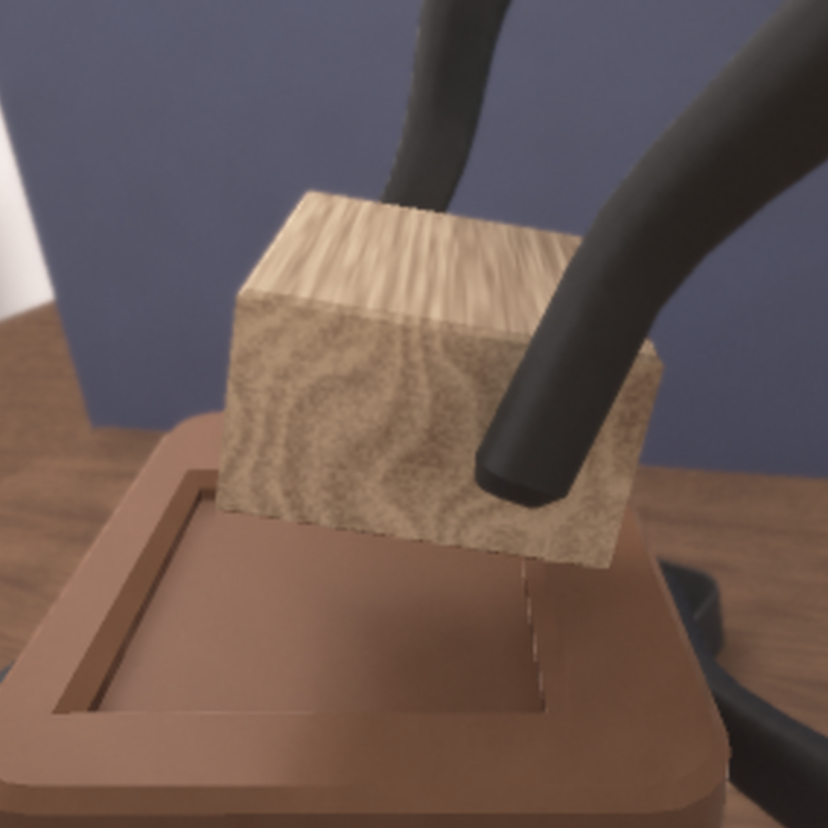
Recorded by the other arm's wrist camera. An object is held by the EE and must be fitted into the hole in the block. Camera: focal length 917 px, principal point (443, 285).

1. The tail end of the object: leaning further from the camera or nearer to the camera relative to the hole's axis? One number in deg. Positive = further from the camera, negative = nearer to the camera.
-4.0
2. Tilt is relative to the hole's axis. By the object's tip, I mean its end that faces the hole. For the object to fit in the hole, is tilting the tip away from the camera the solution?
No
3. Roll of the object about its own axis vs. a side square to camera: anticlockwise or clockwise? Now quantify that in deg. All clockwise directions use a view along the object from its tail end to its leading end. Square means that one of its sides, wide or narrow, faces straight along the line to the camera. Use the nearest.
2.8° anticlockwise
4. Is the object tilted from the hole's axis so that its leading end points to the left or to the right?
left
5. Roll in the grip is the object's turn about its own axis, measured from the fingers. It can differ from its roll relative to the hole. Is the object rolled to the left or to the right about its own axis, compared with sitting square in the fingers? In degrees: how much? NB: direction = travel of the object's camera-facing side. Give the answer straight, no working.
20.6° left
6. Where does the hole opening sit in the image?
(339, 565)
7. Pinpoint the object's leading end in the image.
(420, 446)
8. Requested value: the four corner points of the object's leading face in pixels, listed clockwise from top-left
(290, 356), (560, 400), (599, 569), (223, 511)
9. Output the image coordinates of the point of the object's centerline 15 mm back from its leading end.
(445, 312)
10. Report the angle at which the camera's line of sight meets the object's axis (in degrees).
61.0
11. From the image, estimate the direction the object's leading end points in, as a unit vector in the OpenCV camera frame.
[-0.17, 0.93, 0.33]
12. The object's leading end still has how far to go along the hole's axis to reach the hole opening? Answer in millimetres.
13.9 mm
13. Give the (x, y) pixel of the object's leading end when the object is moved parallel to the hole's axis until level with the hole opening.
(420, 565)
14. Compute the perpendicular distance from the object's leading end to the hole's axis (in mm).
8.7
